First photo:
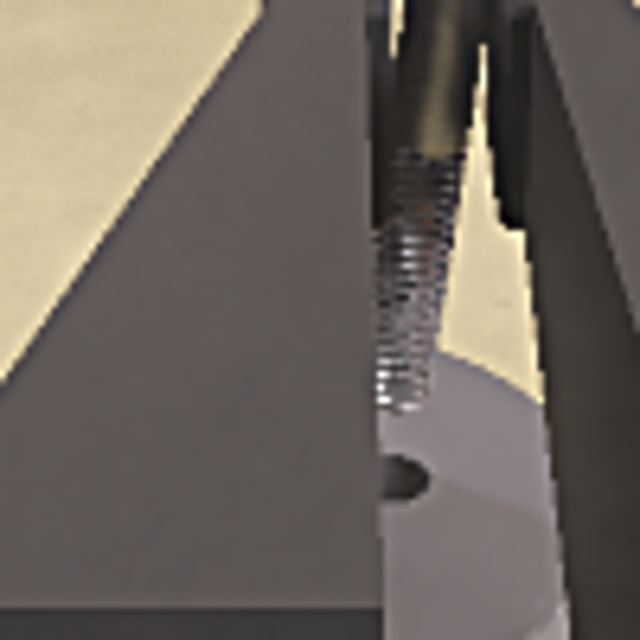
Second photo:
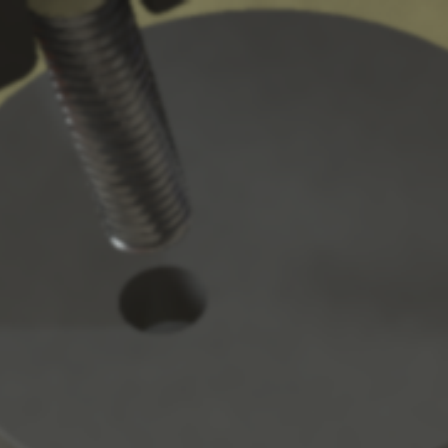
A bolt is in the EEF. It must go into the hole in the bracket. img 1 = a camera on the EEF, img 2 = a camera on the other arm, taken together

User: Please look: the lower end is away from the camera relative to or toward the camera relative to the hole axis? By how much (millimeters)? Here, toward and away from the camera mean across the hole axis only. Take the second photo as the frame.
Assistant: 0.0 mm
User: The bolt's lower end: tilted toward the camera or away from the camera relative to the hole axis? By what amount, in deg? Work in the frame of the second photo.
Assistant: 3 deg away
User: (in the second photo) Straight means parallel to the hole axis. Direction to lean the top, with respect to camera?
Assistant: Away from the camera.
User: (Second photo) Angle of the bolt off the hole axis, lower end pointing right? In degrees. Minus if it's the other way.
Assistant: 6
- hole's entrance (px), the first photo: [388, 478]
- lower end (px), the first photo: [389, 390]
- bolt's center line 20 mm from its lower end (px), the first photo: [417, 205]
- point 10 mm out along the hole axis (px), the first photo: [389, 391]
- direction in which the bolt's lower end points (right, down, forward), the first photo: [-0.12, 0.91, 0.40]
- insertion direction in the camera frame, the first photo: [0.00, 0.91, 0.41]
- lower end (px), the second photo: [149, 220]
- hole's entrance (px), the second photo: [163, 299]
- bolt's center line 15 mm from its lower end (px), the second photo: [108, 95]
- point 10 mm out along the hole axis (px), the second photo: [150, 220]
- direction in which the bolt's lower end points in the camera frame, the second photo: [0.14, 0.43, 0.89]
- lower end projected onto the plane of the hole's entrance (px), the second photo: [163, 300]
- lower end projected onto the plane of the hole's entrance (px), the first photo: [388, 478]
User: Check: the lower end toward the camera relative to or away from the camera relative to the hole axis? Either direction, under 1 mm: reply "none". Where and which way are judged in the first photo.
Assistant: none
